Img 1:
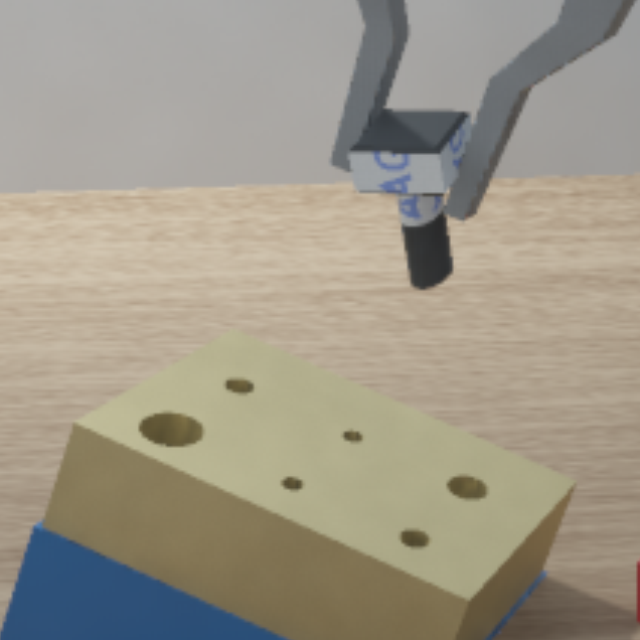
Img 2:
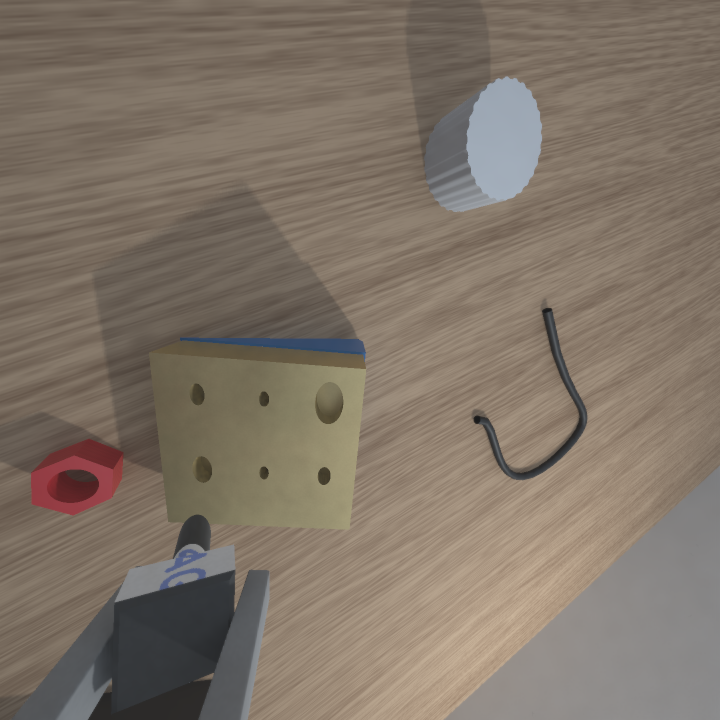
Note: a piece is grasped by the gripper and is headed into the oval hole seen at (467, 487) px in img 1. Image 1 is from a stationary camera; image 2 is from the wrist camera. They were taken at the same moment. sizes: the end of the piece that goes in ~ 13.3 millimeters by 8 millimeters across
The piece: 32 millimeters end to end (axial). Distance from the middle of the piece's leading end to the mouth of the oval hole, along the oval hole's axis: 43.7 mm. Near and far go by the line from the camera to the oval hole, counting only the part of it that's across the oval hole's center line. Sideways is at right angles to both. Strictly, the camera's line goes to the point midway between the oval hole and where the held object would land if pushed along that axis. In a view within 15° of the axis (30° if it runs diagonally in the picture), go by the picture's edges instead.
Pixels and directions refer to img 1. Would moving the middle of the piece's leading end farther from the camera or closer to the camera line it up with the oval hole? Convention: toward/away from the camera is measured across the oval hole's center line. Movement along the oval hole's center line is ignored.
Farther
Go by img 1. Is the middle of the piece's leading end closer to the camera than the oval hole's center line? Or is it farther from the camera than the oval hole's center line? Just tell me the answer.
Closer
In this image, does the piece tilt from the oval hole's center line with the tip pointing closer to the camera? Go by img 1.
No
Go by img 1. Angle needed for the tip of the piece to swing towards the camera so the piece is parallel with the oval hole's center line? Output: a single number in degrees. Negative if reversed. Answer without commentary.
+13
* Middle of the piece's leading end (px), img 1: (431, 273)
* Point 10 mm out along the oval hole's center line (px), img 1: (483, 445)
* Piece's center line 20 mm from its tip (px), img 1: (417, 183)
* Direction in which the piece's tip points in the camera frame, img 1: [0.09, 0.85, 0.52]
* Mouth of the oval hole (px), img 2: (202, 469)
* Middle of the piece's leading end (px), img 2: (194, 538)
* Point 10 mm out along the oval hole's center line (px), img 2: (189, 485)
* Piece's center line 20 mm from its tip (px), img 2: (185, 591)
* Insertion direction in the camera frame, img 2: [-0.04, -0.27, 0.96]
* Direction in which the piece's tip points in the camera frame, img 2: [-0.43, 0.00, 0.90]
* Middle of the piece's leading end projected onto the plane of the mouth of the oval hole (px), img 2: (247, 449)
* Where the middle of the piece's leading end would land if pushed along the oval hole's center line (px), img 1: (363, 464)
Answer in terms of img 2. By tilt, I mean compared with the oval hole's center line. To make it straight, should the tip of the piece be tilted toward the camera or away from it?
The tip should be tilted 26° toward the camera.
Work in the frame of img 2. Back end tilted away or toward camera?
toward
